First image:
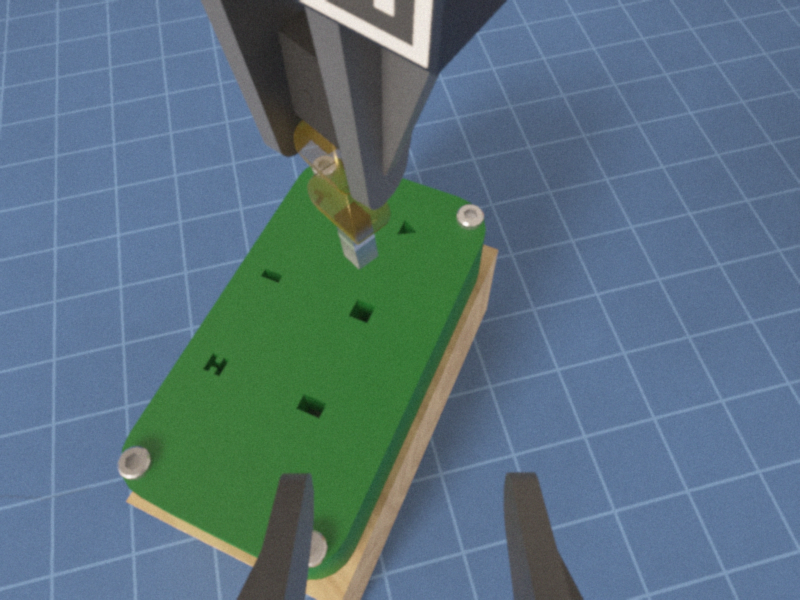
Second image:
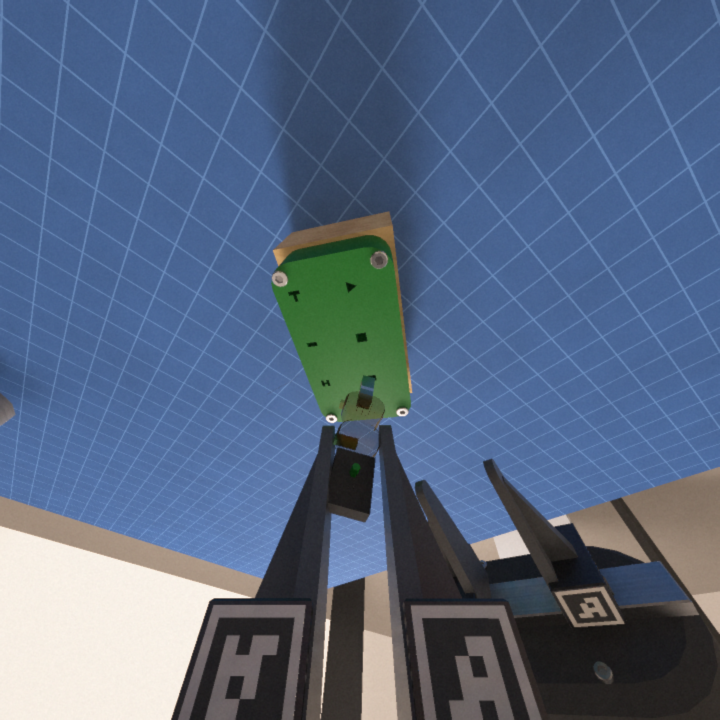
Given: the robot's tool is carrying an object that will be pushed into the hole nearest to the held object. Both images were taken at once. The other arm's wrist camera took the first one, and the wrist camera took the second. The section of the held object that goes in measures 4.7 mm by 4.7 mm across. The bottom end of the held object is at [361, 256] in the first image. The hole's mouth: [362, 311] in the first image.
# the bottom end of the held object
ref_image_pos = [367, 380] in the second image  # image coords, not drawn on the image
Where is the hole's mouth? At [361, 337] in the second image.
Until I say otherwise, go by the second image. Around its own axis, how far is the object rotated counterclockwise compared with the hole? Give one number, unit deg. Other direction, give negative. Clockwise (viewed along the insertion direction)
-25
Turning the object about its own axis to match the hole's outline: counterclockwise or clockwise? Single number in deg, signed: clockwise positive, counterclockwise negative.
-25
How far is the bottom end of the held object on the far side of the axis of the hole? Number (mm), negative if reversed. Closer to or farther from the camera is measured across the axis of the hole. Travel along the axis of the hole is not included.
1.2
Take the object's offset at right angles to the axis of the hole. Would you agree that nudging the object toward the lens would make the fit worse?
No
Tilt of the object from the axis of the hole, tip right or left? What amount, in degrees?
5 degrees right
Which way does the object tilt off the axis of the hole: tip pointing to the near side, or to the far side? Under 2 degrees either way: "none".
none
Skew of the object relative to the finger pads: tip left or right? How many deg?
9 degrees right
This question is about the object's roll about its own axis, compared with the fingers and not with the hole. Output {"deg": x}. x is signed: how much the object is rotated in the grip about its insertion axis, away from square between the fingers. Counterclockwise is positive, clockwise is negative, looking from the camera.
{"deg": -14}
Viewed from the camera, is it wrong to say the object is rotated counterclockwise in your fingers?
Yes
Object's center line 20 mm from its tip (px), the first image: [345, 186]
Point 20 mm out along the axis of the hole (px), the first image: [355, 266]
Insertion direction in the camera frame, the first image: [0.03, 0.48, 0.88]
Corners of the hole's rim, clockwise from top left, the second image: [355, 333], [365, 332], [367, 341], [357, 342]
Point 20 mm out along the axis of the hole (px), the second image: [359, 363]
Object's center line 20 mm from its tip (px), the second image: [361, 420]
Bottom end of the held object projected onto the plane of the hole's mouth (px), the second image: [369, 340]
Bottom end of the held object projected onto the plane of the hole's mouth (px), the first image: [371, 323]
